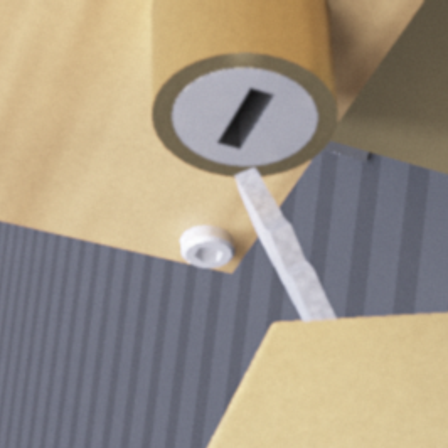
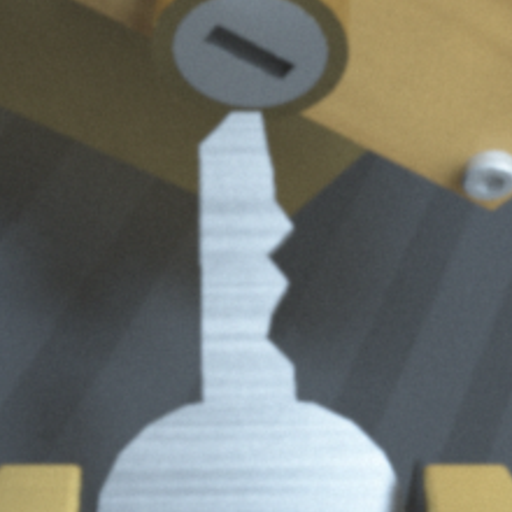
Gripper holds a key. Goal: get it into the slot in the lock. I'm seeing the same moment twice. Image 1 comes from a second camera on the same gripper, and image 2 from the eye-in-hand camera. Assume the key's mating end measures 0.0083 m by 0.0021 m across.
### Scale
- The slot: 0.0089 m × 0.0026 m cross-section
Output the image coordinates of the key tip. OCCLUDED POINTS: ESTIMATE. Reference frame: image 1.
(247, 180)
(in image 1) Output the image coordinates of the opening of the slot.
(245, 119)
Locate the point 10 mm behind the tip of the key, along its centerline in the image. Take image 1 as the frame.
(285, 252)
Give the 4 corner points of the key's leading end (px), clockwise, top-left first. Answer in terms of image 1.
(235, 175), (254, 167), (259, 184), (240, 192)
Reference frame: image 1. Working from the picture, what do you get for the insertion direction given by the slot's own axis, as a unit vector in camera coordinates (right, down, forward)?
[-0.08, -0.91, 0.42]
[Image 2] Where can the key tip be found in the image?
(246, 116)
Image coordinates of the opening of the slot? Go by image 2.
(250, 52)
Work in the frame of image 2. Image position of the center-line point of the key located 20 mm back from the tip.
(249, 334)
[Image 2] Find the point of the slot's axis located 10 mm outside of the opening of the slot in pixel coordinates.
(244, 138)
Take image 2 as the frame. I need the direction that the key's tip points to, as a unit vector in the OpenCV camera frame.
[-0.01, -1.00, 0.05]
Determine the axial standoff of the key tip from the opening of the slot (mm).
7.5 mm
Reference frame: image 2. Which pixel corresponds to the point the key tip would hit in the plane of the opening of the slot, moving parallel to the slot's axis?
(250, 52)
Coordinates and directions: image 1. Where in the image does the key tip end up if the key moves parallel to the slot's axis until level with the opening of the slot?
(245, 118)
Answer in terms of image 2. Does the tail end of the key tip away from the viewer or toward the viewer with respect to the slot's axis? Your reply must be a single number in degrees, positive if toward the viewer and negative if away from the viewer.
-20
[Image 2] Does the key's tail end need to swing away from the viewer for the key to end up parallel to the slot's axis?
No
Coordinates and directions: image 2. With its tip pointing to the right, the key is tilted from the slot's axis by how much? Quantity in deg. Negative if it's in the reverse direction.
-4
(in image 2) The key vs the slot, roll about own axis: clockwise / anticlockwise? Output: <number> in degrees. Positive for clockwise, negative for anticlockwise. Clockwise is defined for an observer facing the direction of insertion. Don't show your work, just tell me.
-34
